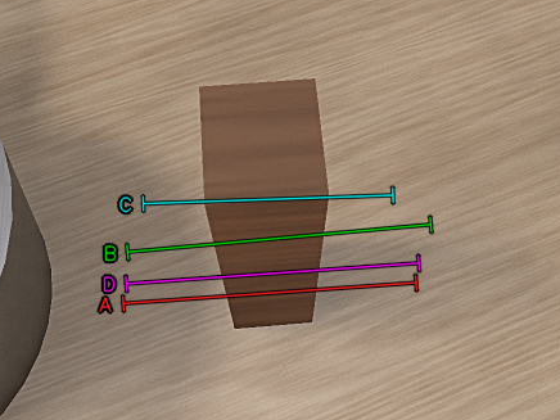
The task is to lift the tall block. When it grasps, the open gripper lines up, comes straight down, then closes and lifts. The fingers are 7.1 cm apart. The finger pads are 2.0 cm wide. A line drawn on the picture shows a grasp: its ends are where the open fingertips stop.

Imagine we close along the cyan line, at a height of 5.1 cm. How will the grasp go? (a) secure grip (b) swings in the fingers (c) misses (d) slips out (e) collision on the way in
a
